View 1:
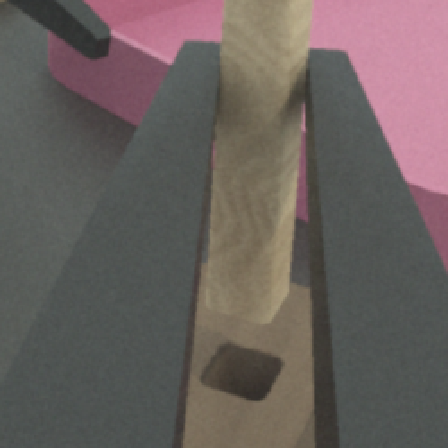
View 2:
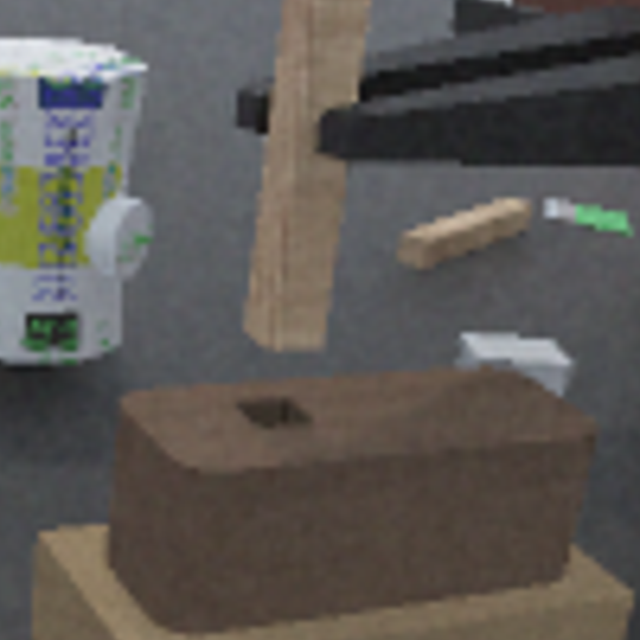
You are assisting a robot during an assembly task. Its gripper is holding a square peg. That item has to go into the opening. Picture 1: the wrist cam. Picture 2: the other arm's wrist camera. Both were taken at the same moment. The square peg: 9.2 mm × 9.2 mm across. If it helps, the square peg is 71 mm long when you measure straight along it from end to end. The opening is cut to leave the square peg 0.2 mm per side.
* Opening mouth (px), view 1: [241, 370]
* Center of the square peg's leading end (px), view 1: [247, 297]
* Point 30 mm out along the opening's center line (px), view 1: [255, 175]
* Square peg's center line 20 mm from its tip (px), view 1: [257, 164]
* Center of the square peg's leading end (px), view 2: [283, 337]
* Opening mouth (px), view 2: [273, 411]
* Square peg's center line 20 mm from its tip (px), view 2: [301, 203]
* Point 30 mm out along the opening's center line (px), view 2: [300, 214]
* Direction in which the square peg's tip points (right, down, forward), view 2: [-0.09, 0.89, 0.46]
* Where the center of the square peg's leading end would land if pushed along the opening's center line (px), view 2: [273, 412]
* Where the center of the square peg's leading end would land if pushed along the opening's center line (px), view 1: [242, 369]
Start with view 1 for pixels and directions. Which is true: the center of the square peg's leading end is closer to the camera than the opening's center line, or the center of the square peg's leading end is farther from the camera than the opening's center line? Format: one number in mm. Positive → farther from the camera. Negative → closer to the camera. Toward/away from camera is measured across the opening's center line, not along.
0
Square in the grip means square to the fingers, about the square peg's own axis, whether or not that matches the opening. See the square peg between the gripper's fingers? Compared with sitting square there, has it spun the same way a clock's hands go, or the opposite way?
It has spun the same way as a clock's hands, by 20°.
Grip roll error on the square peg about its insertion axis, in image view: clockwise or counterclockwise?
clockwise
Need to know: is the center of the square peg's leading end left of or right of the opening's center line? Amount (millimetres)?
0 mm
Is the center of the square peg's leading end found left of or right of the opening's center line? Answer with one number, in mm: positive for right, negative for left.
0
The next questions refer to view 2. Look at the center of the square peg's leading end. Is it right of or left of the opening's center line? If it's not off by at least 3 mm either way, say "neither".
neither
